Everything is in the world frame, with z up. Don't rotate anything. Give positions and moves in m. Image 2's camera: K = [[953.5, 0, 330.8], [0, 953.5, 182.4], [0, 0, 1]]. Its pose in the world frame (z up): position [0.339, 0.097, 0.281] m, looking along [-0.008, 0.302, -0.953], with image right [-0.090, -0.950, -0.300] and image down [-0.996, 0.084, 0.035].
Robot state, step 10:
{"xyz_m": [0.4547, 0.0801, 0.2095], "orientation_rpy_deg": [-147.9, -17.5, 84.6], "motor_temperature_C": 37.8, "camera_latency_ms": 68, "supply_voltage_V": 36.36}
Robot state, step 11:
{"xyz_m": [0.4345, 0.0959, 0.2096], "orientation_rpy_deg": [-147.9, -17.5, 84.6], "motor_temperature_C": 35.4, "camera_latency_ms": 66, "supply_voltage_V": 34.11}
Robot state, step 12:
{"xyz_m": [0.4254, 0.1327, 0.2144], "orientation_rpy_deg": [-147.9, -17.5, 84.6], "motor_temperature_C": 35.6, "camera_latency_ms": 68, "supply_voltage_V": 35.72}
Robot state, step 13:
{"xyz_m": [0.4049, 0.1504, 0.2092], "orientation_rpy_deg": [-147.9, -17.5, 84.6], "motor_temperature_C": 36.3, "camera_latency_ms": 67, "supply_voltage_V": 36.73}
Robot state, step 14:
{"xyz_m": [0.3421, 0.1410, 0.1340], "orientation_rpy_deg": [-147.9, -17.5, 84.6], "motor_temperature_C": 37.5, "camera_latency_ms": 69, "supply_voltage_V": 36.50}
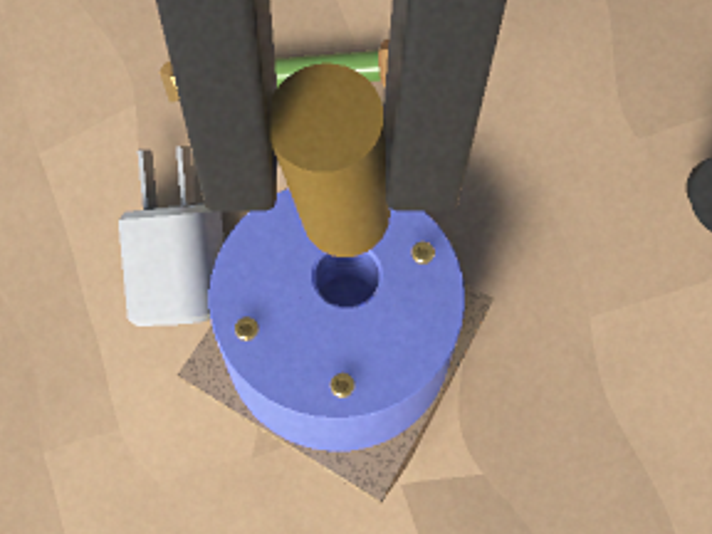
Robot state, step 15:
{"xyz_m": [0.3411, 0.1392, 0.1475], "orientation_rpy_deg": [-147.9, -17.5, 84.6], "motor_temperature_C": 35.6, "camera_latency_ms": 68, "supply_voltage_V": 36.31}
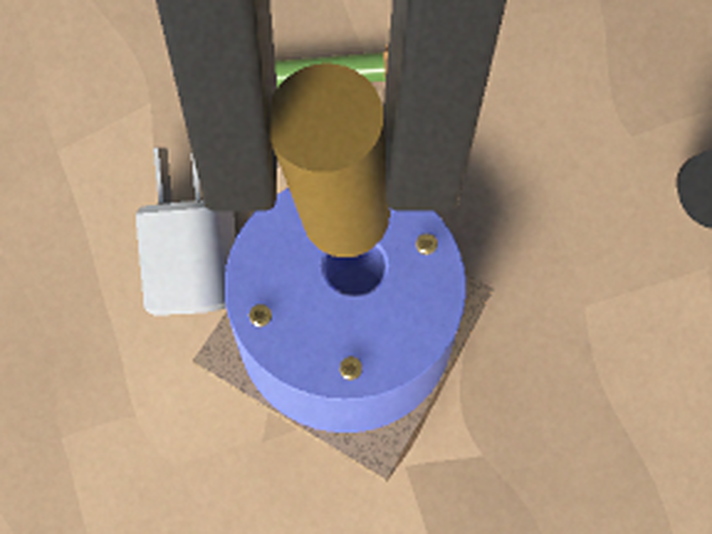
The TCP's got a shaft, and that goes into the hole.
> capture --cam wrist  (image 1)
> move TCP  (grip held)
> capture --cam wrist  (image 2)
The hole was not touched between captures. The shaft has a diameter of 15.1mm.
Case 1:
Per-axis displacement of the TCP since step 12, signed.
[-0.0843, 0.0065, -0.0669]
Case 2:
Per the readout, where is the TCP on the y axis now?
0.1392 m
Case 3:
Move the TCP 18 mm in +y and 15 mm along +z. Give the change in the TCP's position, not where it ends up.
[0.0000, 0.0180, 0.0150]
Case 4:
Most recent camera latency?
68 ms
